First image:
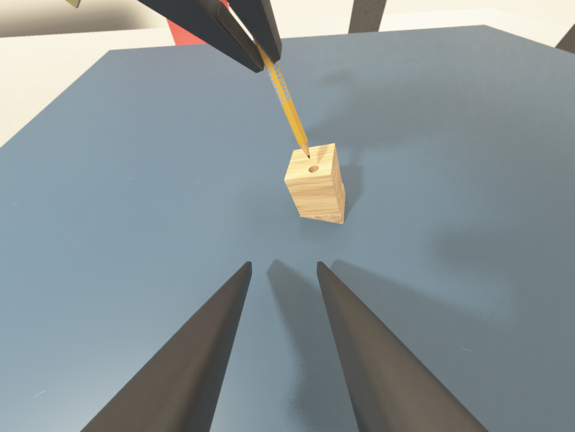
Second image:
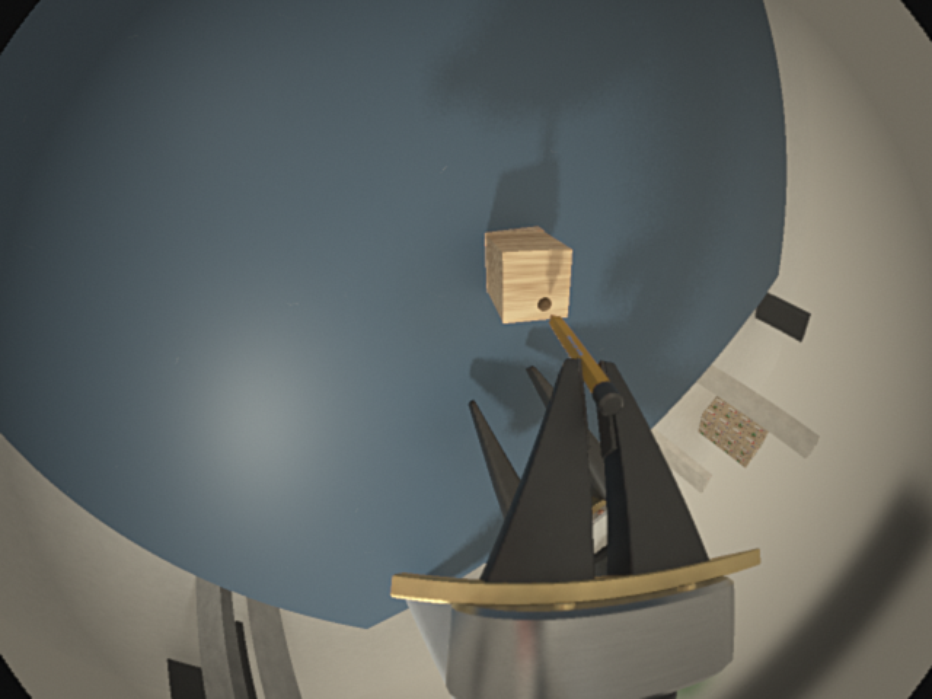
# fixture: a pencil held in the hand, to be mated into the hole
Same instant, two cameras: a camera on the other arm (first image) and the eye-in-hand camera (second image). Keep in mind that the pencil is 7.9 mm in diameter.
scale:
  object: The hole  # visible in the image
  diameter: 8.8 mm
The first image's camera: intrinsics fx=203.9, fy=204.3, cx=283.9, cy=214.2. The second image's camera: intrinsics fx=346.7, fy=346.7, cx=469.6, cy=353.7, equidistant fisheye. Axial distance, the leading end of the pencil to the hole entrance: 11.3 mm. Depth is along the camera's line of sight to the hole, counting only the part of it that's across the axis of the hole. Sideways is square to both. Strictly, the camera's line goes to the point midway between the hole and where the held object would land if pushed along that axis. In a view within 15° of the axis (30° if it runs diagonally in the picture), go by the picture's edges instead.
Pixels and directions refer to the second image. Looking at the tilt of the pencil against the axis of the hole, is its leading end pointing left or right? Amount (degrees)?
1° right
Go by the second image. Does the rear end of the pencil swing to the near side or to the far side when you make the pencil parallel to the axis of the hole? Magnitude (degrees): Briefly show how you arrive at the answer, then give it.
If it were straight, the pencil would be seen about 32° from end-on
It's seen about 20° from end-on
Its rear end leans 32 - 20 = 12° to the near side, so its leading end points to the far side
Final answer: 12° to the far side
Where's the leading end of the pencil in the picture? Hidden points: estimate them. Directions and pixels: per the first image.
[309, 158]
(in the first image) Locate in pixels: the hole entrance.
[313, 168]
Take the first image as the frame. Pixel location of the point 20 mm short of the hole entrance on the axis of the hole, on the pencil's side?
[307, 147]
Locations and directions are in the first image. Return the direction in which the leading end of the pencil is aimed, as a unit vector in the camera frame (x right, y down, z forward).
[0.43, 0.72, 0.54]
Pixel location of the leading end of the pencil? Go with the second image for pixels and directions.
[550, 314]
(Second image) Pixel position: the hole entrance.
[544, 304]
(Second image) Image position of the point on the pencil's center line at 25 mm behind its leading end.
[561, 329]
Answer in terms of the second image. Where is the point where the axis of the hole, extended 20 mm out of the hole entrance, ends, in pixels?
[557, 319]
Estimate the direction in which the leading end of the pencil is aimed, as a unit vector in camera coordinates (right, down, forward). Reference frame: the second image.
[0.02, -0.38, 0.92]
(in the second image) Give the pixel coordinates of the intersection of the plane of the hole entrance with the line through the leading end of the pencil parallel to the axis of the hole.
[544, 306]
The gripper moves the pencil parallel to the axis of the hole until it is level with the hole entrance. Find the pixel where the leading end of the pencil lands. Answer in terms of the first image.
[313, 170]
